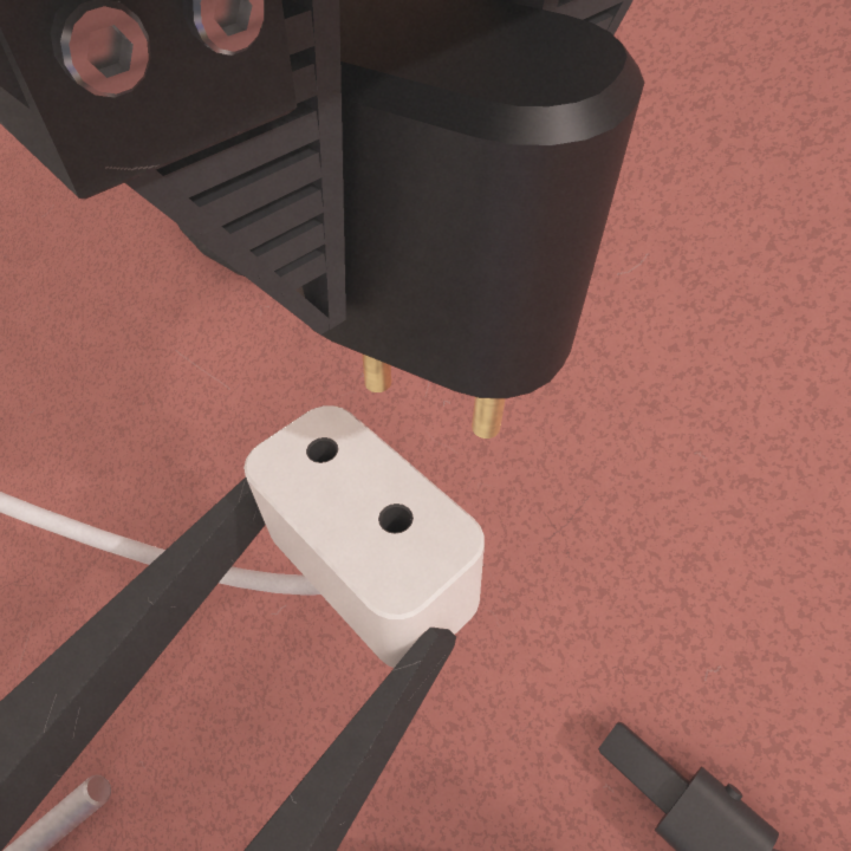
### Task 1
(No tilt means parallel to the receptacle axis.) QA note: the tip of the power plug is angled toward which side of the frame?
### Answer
Left
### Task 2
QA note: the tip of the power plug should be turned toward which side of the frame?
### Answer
Right
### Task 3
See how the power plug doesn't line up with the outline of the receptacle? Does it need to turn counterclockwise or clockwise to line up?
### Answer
clockwise
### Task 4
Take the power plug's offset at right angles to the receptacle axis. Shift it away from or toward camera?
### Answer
Toward
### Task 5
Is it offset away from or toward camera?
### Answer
Away
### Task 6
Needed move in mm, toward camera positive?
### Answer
4.8 mm
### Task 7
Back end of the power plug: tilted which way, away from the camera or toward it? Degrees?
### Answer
Toward the camera, 2°
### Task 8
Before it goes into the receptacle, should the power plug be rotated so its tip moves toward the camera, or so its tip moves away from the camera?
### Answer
It should be rotated so its tip moves toward the camera.
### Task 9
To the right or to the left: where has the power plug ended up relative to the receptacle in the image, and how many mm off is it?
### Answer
To the right, 13.0 mm
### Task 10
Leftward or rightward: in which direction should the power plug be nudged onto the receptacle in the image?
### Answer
Leftward
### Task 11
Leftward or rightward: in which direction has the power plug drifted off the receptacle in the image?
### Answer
Rightward
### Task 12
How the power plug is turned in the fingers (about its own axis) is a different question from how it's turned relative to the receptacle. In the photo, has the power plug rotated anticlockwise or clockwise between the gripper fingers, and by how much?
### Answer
It has rotated 19° anticlockwise between the fingers.
